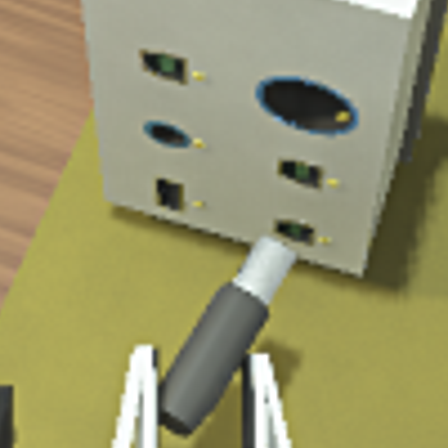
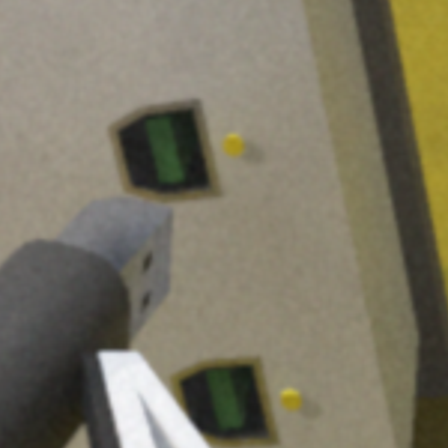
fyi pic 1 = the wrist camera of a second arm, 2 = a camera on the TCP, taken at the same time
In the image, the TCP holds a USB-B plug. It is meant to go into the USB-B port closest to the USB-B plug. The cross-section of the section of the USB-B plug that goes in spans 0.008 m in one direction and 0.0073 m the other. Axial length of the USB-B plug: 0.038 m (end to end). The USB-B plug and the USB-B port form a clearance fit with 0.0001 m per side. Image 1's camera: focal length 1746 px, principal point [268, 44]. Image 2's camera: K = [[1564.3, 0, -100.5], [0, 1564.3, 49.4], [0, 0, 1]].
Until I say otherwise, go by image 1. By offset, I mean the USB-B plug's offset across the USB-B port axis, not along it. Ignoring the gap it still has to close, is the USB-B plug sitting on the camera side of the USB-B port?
No
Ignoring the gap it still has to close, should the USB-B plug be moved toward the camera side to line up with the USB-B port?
Yes
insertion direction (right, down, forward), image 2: [0.32, -0.34, 0.88]
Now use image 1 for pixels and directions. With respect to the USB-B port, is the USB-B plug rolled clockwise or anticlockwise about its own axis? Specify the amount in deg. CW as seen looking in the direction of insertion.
clockwise, 16°
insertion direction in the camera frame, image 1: [0.29, -0.82, 0.49]
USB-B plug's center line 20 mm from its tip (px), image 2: [25, 362]
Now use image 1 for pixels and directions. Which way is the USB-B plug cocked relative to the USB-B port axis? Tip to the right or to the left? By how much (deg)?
right, 12°
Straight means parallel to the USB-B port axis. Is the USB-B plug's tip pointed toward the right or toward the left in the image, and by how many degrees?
Toward the right, 12°
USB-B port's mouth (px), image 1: [300, 173]
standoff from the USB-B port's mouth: 16.0 mm
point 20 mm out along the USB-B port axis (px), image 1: [269, 266]
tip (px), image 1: [275, 248]
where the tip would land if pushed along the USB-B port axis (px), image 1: [299, 174]
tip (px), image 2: [131, 239]
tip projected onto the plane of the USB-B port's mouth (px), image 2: [164, 161]
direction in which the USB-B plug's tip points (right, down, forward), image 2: [0.50, -0.36, 0.79]
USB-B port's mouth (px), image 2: [162, 153]
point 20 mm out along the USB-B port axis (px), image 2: [119, 252]
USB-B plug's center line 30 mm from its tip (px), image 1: [194, 383]
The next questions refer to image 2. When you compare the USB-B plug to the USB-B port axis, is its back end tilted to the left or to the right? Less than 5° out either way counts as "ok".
left
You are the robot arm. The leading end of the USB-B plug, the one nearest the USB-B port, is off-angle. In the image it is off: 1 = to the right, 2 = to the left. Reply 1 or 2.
1
